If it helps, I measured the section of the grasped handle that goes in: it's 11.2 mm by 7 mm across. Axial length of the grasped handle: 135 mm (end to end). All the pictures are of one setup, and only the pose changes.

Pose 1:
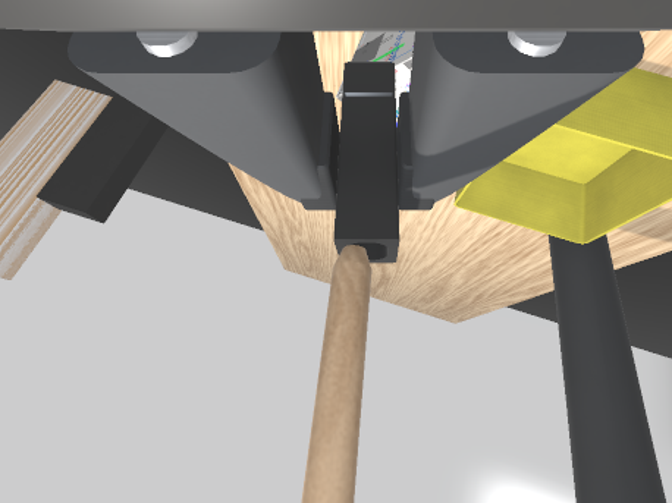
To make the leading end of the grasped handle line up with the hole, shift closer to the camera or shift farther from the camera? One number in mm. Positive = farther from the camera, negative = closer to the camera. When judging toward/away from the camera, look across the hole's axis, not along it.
+10.4
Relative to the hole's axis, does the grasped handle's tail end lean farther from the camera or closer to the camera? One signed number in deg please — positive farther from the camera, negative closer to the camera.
-5

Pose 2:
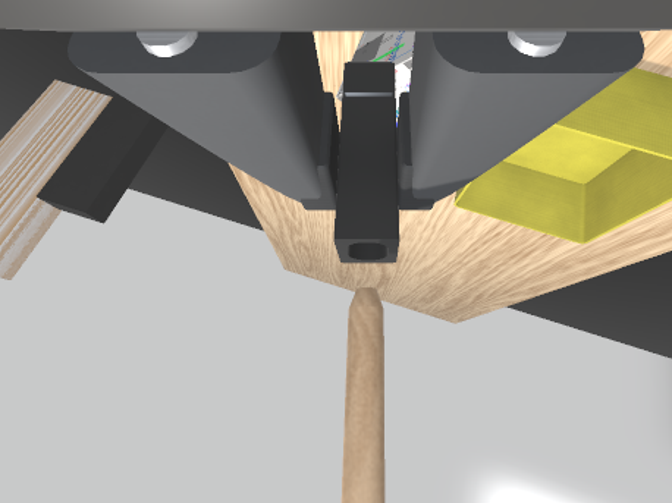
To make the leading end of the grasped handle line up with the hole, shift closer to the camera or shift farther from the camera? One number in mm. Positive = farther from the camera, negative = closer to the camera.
0.0
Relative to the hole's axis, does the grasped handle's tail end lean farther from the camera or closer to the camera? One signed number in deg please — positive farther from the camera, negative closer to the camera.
0

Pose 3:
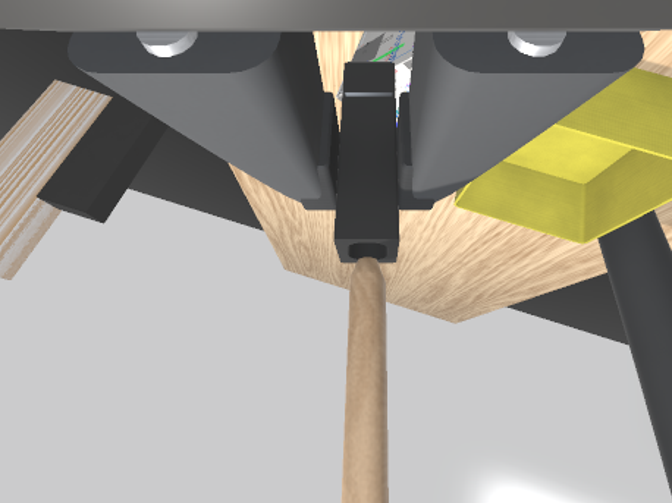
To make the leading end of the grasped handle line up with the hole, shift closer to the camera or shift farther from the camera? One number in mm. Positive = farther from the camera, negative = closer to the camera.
-2.8
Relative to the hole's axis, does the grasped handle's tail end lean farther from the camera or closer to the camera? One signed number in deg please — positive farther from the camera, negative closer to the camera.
-5

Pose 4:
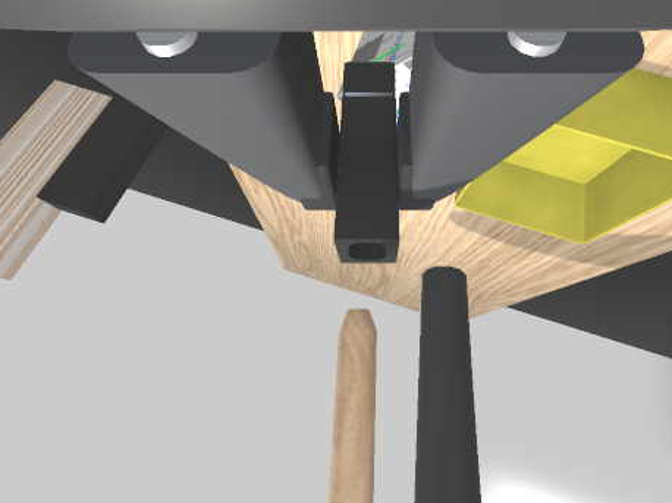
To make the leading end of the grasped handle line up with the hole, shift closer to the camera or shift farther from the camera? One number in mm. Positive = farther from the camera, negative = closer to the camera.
-1.7
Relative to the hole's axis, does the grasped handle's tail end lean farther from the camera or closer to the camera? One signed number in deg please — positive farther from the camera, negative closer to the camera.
+1

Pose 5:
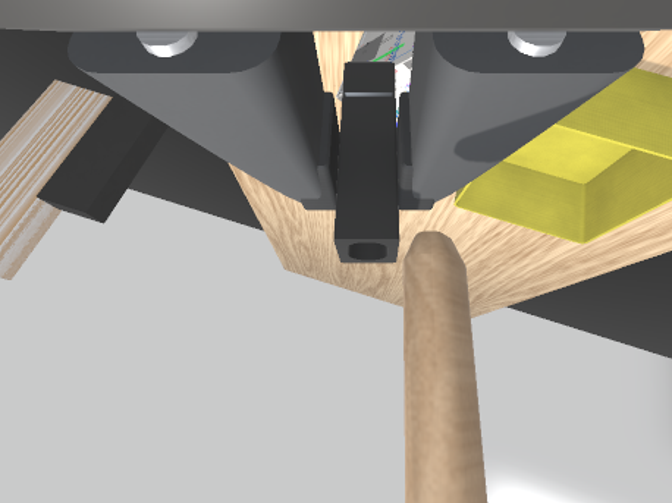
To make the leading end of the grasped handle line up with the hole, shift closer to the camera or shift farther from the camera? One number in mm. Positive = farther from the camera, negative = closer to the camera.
+26.3
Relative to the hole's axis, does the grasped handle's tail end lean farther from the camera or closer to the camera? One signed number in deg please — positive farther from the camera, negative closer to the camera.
-1

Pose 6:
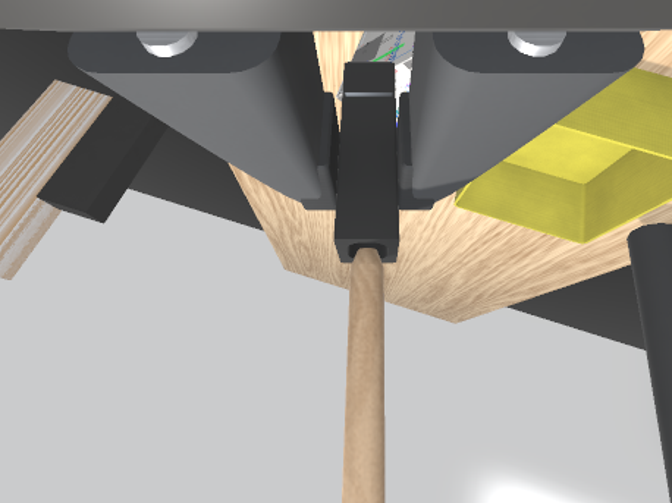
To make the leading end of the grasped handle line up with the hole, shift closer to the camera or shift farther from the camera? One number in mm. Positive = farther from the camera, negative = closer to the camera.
0.0
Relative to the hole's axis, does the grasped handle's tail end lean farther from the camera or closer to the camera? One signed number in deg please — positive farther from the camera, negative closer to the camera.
0

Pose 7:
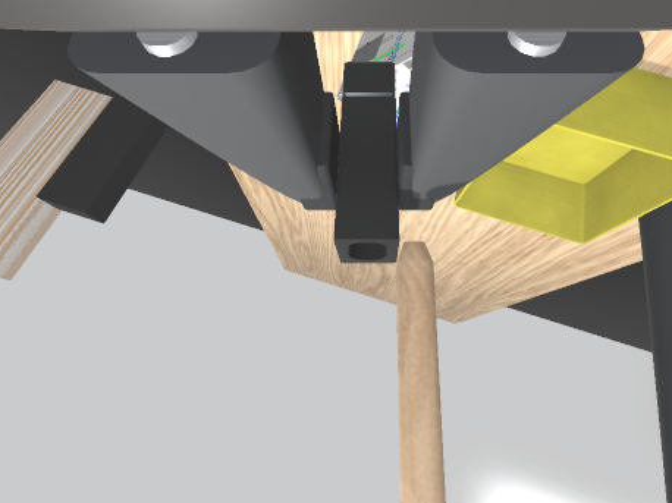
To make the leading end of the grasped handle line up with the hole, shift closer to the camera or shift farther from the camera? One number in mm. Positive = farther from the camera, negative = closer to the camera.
+6.9
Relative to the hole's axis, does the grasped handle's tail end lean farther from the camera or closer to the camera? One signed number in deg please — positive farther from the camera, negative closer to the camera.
+8
